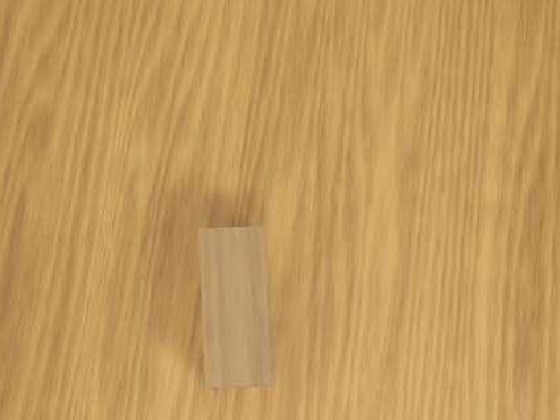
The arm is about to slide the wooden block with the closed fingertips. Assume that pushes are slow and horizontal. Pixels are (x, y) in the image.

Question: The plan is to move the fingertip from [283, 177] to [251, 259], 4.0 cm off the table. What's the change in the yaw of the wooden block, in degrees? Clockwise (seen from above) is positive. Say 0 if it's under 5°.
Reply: 0
